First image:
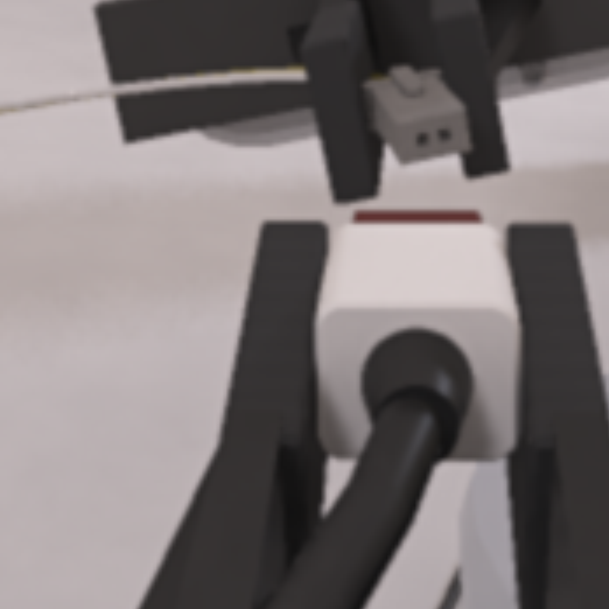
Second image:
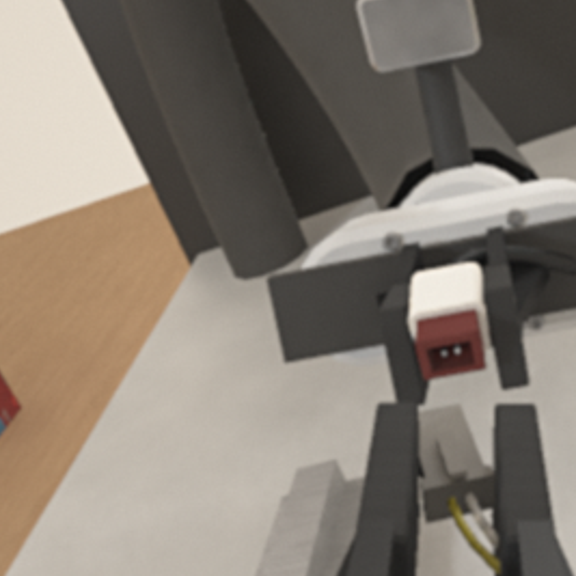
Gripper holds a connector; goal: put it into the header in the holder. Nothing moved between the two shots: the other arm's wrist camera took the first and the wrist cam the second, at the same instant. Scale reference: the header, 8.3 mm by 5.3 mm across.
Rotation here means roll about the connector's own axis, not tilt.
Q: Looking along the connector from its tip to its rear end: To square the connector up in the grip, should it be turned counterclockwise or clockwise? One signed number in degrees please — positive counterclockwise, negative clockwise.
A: 3.9

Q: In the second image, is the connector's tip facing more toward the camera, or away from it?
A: Away

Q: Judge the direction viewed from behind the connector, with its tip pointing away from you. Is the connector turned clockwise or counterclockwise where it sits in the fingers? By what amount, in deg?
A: 3.9 degrees counterclockwise
